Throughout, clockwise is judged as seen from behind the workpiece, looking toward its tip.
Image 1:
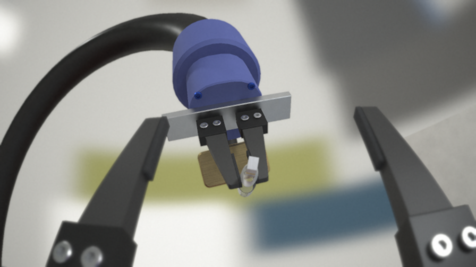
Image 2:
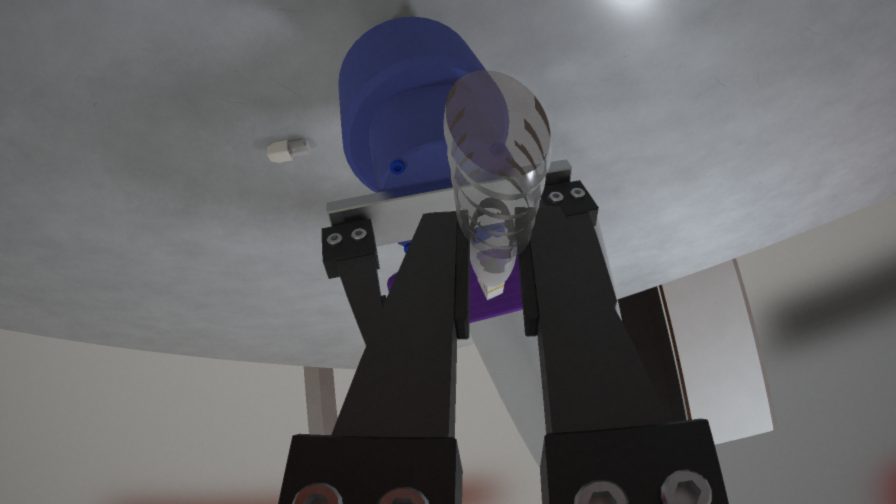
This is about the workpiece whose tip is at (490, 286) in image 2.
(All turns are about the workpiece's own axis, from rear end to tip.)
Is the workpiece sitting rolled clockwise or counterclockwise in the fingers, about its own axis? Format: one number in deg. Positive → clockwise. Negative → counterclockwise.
-23
